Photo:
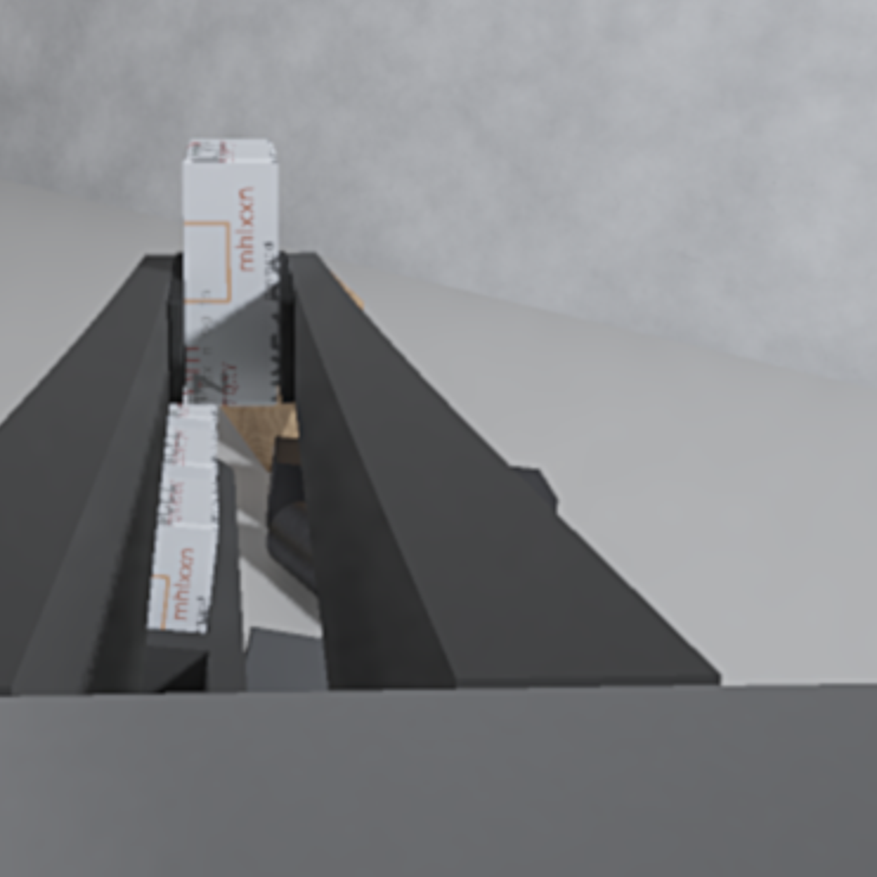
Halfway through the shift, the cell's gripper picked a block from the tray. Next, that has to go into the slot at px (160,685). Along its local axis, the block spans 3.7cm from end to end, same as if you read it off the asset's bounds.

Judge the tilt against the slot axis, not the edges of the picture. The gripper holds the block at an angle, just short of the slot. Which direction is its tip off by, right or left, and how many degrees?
Right, 7 degrees

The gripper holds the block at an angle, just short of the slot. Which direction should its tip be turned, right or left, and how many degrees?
Left, 7 degrees

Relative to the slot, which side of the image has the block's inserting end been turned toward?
Right

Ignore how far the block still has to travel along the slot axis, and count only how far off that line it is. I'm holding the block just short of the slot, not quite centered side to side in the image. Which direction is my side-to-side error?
Rightward.

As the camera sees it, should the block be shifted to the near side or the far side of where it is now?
the near side

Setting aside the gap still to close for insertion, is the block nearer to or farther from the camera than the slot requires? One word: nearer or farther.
farther

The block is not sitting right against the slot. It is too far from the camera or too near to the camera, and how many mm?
Too far from the camera, by 13.3 mm.

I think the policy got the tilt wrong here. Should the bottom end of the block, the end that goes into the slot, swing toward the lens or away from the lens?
toward

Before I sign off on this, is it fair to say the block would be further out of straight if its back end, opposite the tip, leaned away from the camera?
No

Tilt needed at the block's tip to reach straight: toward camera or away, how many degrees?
Toward, 5°
